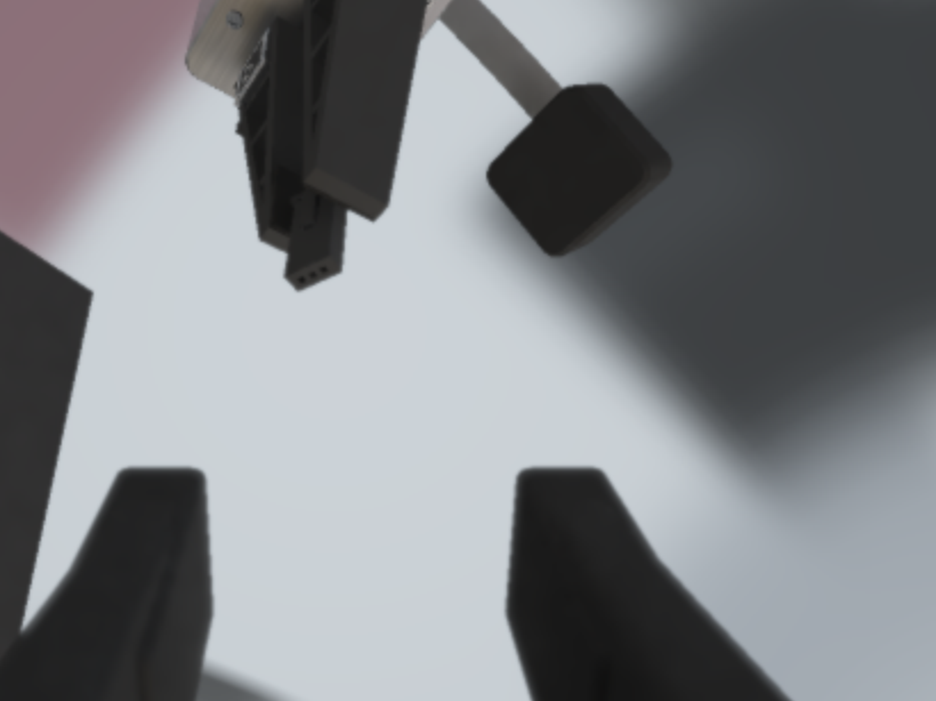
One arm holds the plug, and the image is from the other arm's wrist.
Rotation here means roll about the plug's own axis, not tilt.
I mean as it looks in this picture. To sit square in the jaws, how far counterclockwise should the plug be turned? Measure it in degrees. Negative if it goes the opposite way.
23
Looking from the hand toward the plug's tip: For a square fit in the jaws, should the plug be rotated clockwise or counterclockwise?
clockwise
